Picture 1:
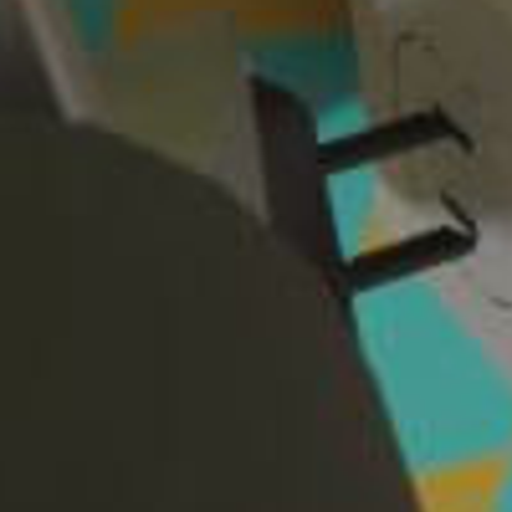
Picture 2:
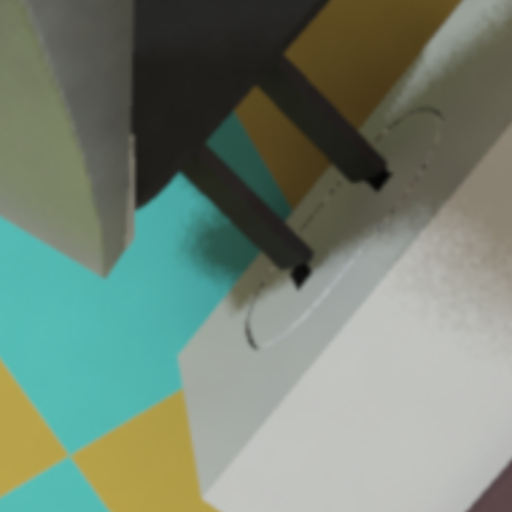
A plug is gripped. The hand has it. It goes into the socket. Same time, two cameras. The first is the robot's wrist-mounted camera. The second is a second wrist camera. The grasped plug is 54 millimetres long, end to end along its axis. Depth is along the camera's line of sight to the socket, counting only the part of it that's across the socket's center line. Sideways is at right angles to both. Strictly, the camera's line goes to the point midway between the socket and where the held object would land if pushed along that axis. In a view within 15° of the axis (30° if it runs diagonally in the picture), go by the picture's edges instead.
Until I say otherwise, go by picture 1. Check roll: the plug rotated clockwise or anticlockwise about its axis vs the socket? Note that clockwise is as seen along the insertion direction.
anticlockwise
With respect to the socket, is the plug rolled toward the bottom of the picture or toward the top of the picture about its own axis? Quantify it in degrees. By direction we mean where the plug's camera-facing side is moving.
26 degrees up
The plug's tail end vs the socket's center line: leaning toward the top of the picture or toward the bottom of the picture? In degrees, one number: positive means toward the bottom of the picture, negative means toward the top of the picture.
-6
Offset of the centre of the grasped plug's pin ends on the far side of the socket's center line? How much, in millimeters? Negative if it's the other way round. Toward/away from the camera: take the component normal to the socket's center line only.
-1.0
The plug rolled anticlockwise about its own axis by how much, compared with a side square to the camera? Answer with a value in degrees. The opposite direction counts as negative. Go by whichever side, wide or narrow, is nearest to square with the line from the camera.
-20
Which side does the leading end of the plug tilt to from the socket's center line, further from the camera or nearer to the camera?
further
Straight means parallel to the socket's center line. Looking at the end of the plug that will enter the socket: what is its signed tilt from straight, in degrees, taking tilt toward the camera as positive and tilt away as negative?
-3°
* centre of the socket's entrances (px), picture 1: (456, 172)
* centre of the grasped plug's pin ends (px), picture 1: (453, 179)
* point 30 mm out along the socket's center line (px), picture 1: (196, 294)
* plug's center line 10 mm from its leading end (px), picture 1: (366, 209)
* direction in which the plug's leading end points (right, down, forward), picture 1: [0.93, -0.27, 0.26]
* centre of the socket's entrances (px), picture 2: (339, 226)
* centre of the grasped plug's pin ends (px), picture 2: (336, 219)
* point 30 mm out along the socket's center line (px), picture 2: (103, 37)
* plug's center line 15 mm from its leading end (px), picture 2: (232, 113)
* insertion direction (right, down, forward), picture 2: [0.76, 0.56, 0.32]
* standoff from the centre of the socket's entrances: 1.0 mm
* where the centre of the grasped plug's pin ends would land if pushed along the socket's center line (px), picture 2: (343, 224)
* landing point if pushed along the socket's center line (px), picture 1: (460, 175)
